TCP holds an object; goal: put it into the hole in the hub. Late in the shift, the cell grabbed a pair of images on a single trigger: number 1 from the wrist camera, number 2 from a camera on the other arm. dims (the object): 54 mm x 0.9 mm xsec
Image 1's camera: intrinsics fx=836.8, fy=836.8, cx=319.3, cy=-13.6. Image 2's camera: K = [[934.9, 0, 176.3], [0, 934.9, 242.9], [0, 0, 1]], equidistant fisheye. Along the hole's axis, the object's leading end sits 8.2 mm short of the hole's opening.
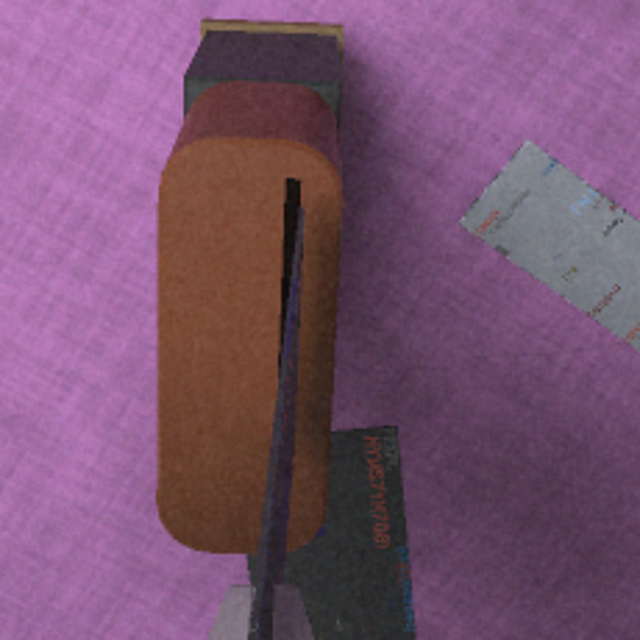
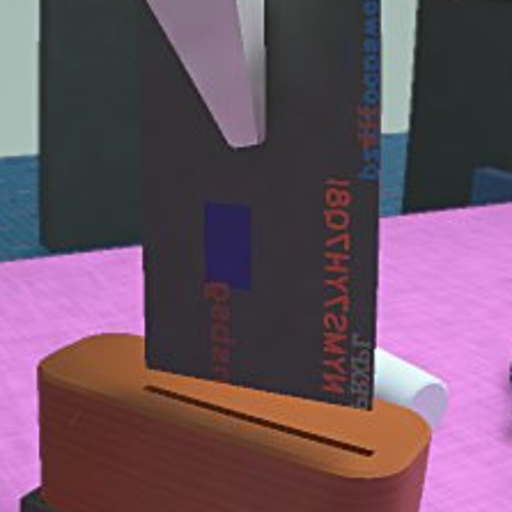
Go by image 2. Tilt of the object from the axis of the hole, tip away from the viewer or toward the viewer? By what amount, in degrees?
5° toward
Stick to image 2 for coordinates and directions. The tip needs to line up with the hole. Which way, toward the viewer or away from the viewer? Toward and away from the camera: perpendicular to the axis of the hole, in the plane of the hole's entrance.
away
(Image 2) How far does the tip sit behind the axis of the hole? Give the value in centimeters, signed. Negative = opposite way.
-0.2
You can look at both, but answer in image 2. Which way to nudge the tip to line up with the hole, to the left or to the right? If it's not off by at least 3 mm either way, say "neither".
neither
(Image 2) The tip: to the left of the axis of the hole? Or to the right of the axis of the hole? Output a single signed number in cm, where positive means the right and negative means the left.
0.0
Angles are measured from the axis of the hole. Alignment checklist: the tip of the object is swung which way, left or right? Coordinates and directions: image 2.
right
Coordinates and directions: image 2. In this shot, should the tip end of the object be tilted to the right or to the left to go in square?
It should be tilted to the left.
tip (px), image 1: [297, 332]
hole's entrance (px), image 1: [288, 310]
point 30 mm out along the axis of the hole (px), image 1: [283, 415]
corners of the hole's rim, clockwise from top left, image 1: [285, 178], [301, 179], [290, 433], [275, 432]
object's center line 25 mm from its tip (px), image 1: [286, 437]
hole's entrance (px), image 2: [252, 419]
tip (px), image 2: [252, 388]
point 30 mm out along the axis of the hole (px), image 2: [260, 287]
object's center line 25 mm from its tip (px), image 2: [252, 272]
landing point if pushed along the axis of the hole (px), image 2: [250, 423]
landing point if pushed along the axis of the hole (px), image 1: [298, 308]
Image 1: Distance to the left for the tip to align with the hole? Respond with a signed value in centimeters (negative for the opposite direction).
+0.2
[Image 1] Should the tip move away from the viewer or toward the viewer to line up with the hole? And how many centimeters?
0.1 cm away
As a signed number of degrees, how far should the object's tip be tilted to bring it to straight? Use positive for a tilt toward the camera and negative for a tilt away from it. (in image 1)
-5°
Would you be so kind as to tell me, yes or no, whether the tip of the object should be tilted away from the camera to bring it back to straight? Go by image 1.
Yes
